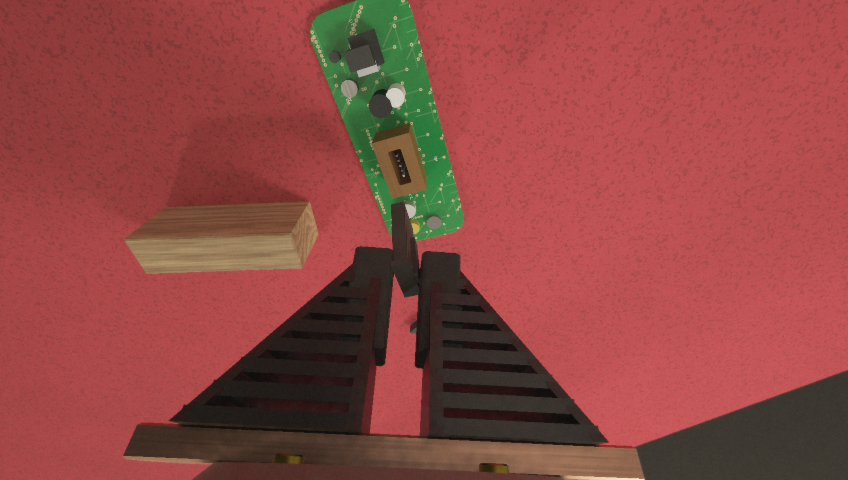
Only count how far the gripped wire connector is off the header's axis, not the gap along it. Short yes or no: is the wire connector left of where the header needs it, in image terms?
No
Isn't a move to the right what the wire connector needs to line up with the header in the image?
No
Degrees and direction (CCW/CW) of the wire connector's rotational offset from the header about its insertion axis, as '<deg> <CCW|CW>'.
3 CW
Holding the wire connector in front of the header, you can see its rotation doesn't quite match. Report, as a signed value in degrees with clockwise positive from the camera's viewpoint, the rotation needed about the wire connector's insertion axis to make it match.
-3 degrees
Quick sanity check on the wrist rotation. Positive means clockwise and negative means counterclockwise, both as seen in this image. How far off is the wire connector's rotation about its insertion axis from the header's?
3°
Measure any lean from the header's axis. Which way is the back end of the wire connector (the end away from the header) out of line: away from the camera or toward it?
Away from the camera
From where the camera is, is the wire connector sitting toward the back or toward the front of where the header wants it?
back
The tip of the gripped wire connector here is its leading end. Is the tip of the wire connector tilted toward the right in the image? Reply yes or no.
no
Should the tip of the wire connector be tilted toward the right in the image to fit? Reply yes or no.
yes
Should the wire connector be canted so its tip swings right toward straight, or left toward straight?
Right
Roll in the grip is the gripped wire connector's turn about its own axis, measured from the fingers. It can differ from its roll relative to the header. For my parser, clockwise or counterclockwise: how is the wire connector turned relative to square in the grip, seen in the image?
counterclockwise
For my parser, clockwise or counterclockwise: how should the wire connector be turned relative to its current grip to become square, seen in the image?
clockwise
